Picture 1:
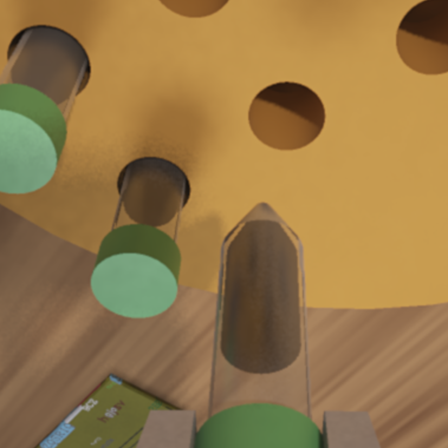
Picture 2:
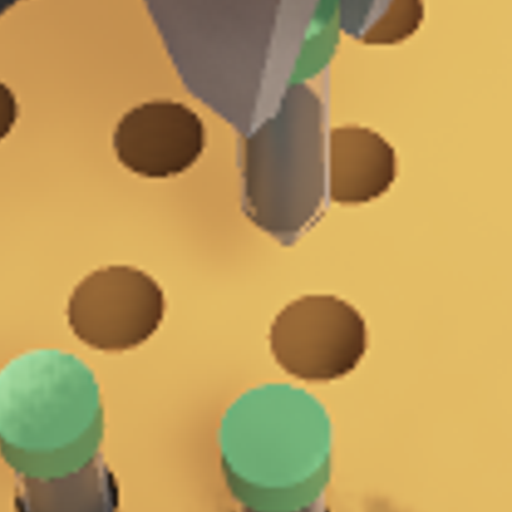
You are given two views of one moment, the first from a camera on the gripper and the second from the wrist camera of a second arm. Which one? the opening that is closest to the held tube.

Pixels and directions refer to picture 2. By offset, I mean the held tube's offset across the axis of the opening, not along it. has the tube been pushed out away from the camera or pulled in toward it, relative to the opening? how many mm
pulled in toward the camera, 2.2 mm
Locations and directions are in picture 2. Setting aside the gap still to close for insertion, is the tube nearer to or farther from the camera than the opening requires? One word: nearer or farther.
nearer
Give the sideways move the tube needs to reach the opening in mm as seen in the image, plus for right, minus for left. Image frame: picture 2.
+4.2 mm
